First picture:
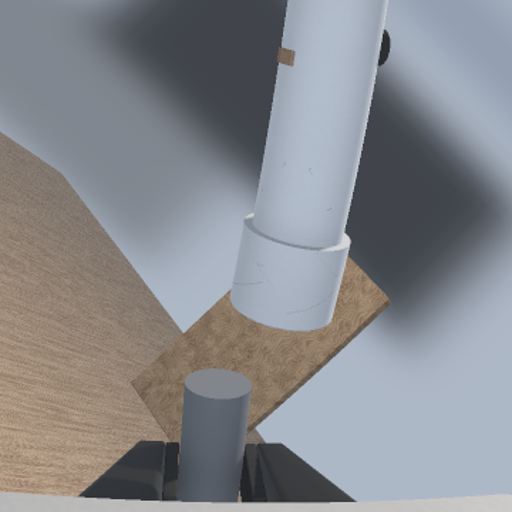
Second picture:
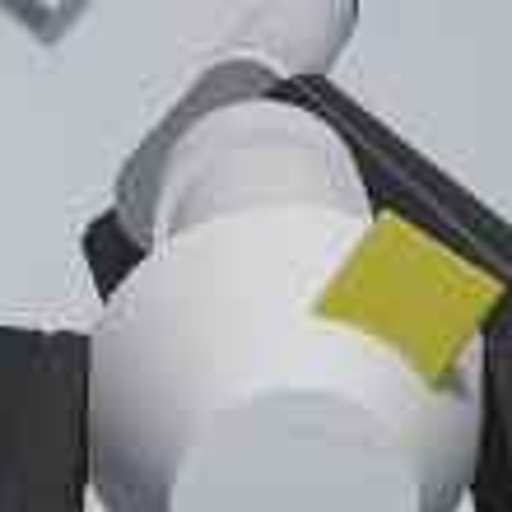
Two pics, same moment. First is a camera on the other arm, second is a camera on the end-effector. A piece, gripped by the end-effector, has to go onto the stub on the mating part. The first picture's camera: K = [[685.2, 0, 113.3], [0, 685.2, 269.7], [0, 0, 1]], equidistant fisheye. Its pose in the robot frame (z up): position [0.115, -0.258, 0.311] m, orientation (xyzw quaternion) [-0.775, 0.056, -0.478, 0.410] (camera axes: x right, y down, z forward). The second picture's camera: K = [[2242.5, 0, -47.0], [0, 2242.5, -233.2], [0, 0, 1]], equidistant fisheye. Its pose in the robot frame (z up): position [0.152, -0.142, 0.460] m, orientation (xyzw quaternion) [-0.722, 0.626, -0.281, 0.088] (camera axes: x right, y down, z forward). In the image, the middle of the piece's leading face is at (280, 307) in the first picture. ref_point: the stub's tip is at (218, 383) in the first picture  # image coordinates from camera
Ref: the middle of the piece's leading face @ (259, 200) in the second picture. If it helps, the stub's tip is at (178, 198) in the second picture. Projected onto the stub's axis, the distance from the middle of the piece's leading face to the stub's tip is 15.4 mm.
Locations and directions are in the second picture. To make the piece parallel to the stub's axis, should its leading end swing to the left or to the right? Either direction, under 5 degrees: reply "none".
Right
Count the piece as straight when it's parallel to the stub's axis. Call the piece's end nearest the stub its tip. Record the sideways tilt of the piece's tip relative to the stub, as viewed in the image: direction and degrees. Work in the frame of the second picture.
Left, 8°
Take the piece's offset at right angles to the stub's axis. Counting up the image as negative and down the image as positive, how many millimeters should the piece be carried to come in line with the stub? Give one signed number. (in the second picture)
+3.1 mm
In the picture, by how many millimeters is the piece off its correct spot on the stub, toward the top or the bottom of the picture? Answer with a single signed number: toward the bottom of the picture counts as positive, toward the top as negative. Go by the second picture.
-3.1 mm
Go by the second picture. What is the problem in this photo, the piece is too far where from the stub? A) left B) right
B
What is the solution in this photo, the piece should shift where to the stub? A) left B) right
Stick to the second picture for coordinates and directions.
A
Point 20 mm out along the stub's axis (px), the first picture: (226, 271)
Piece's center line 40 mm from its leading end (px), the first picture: (329, 54)
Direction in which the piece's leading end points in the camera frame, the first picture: [-0.10, 0.91, 0.39]
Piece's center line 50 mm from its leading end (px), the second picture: (279, 374)
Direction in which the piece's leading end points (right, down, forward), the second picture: [0.11, -0.02, 0.99]
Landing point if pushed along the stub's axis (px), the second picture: (277, 166)
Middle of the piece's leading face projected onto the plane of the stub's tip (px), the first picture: (271, 393)
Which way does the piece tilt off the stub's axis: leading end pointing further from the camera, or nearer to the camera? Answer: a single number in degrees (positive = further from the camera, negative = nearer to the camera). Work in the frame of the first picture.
4
